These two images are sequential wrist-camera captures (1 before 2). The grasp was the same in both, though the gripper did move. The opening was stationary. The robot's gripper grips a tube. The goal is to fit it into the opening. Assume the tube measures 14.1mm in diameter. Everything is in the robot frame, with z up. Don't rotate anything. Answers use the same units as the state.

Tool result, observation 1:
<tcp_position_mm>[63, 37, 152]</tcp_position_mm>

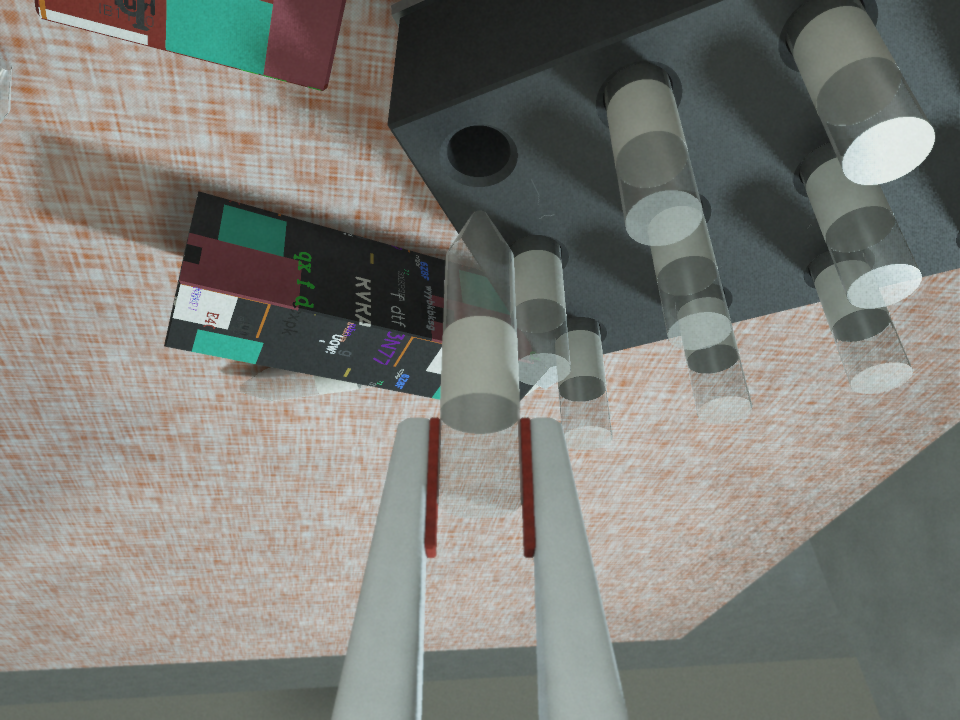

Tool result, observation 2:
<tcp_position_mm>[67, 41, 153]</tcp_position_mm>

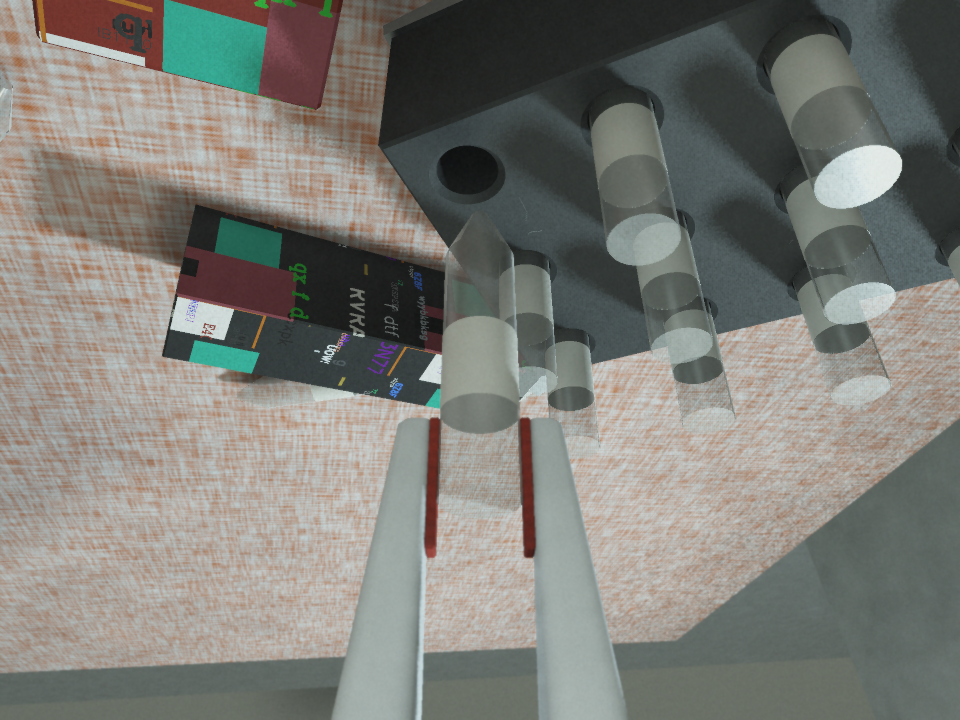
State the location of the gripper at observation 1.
[63, 37, 152]
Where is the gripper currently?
[67, 41, 153]
